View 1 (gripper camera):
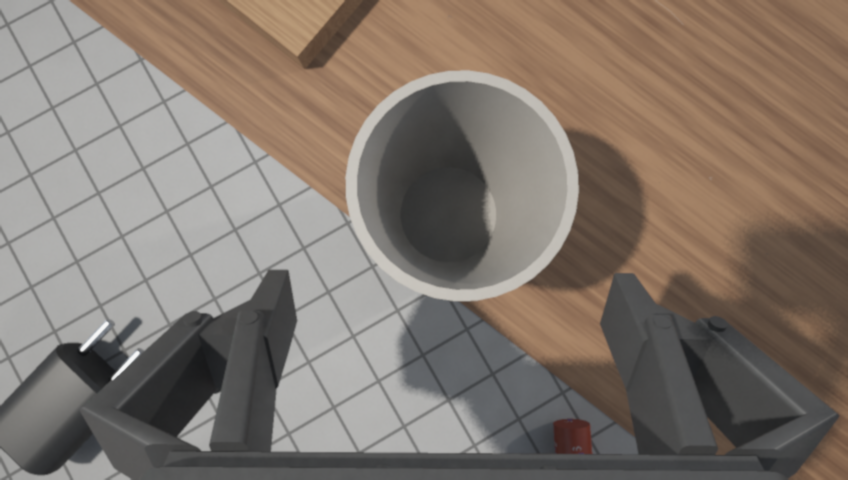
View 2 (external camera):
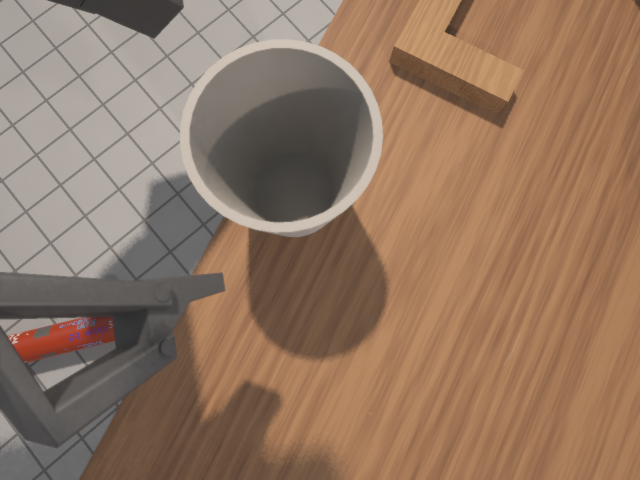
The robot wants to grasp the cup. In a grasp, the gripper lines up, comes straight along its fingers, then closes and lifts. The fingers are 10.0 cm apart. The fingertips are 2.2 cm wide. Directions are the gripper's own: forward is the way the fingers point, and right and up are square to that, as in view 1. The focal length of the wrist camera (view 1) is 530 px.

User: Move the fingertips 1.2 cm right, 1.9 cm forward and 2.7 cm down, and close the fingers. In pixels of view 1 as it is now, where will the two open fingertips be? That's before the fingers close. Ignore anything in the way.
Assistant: [344, 317] and [607, 320]

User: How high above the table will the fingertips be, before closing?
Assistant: 4.7 cm

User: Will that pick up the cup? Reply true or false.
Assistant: false
